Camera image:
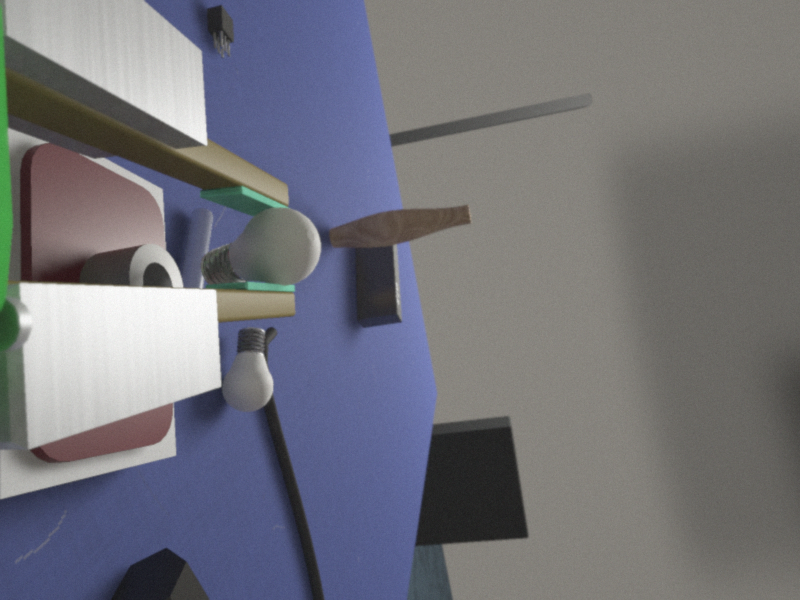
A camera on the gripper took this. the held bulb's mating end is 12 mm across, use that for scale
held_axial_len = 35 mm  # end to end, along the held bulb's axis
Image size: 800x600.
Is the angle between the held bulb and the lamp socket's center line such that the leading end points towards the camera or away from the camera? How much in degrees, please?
away, 18°

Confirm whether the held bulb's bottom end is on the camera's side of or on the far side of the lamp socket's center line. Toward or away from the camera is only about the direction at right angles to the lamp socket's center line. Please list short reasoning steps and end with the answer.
Leading end at [216, 270], lamp socket at [158, 286]
Gap along the axis ≈ 9.7 mm
Pushed straight in, it lands at [185, 276]
Its miss has a component of 28.6 px away from the camera
Scale that way ≈ 2.05 px/mm
Offset = 28.6 / 2.05 = 14.0 mm
So: far side

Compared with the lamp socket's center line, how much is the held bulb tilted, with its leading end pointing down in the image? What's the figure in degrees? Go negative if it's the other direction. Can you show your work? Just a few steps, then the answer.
Leading end at [216, 270]
30 mm back along its center line: [294, 241]
If it were straight, that would be at [314, 253]
The difference has a component of 14.6 px up in the image
At about 3.72 px/mm, that's 14.6 / 3.72 = 3.9 mm
Its tail end leans asin(3.9 / 30) = 7° that way, so its leading end points down in the image
So: 7

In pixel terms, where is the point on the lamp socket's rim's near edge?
[143, 288]

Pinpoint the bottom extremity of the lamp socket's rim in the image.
[163, 309]

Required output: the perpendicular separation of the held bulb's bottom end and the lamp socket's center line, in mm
14.0 mm
